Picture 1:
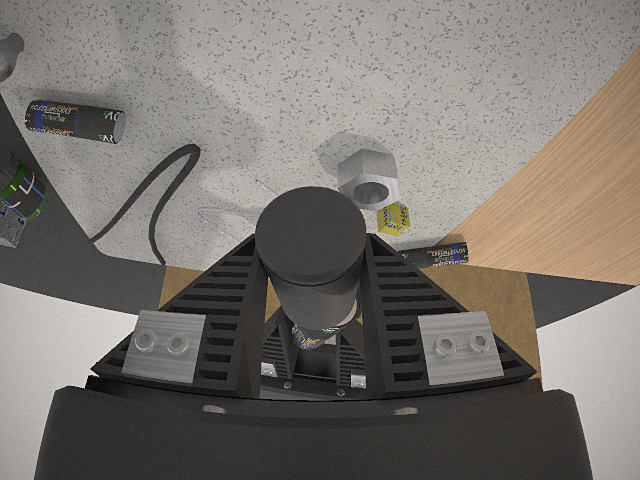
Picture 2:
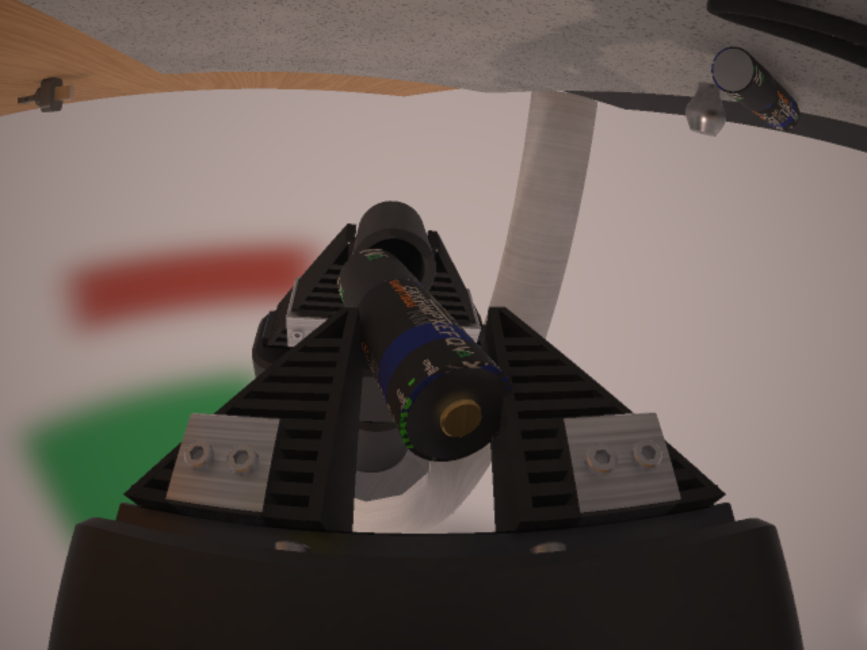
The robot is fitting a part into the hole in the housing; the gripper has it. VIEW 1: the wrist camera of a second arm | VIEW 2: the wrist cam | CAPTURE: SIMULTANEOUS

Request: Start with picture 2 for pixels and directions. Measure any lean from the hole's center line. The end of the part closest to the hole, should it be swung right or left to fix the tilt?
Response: It should be swung right.

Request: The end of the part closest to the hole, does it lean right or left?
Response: It leans left.

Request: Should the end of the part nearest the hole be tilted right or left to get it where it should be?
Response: right

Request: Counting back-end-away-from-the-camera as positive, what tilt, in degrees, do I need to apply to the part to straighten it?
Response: 2 degrees

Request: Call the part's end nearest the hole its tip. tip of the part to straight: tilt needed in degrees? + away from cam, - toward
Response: -2°

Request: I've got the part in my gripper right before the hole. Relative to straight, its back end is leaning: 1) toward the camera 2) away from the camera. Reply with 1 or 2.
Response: 1

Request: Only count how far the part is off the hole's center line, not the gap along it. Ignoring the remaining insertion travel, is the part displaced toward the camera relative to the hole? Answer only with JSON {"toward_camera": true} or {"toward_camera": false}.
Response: {"toward_camera": true}

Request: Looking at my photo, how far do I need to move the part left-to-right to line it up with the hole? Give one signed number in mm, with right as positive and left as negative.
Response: +6.5 mm

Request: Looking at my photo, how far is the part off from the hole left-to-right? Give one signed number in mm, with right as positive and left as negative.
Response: -6.5 mm

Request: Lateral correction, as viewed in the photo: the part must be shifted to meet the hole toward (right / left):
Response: Right
